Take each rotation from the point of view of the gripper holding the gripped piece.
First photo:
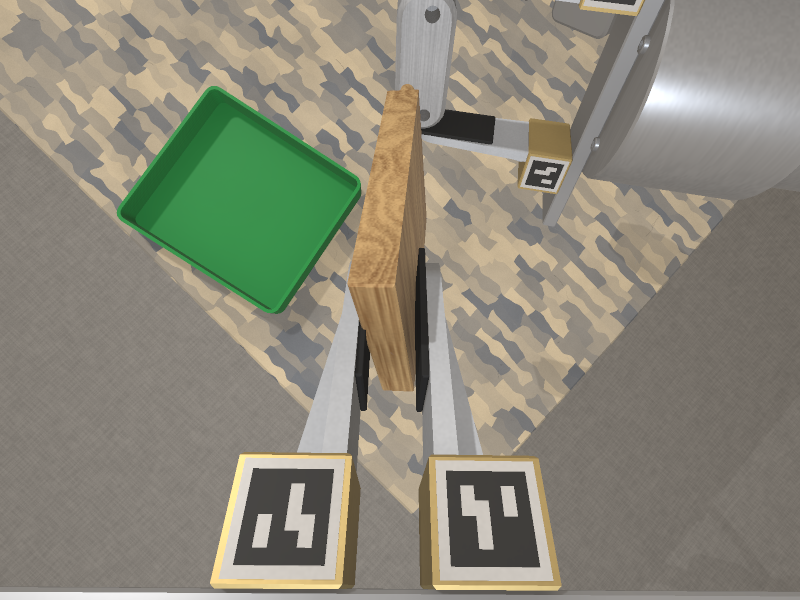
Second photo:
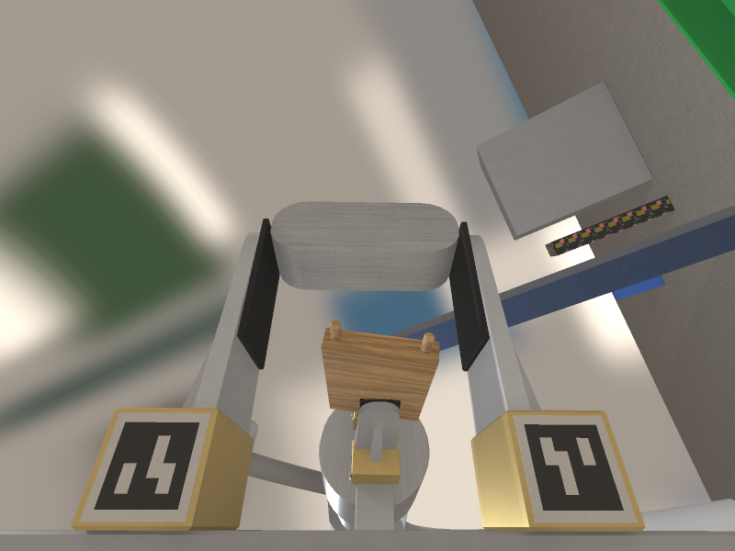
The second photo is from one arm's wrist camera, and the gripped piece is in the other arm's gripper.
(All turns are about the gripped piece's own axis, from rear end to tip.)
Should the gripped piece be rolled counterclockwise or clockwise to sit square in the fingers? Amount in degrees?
7° clockwise
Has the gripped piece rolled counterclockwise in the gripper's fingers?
Yes
